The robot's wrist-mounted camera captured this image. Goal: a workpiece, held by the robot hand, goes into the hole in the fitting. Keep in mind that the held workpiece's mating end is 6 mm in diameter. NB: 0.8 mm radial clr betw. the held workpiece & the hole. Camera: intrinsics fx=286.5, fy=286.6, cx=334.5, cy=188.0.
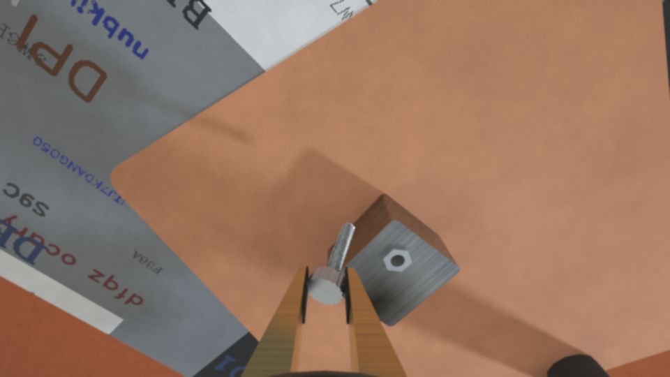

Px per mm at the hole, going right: 1.9
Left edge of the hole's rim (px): (390, 262)
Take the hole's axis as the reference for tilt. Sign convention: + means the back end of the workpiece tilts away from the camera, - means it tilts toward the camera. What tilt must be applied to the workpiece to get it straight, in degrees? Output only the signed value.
-5
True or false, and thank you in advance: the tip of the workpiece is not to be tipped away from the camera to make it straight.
False
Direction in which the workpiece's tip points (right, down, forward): [0.28, -0.52, 0.81]
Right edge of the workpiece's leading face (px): (354, 227)
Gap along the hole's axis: 4 mm
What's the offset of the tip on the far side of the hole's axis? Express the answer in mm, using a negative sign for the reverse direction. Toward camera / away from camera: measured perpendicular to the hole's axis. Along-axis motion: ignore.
-29
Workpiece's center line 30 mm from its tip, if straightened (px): (353, 268)
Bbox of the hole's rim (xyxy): [390, 254, 404, 266]
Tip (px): (348, 227)
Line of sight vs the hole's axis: 39°
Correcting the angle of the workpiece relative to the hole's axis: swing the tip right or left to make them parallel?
Left
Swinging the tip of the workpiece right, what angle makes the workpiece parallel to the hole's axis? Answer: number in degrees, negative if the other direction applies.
-19
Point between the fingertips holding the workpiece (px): (326, 275)
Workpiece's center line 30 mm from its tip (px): (330, 275)
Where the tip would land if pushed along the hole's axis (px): (348, 223)
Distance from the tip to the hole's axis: 35 mm
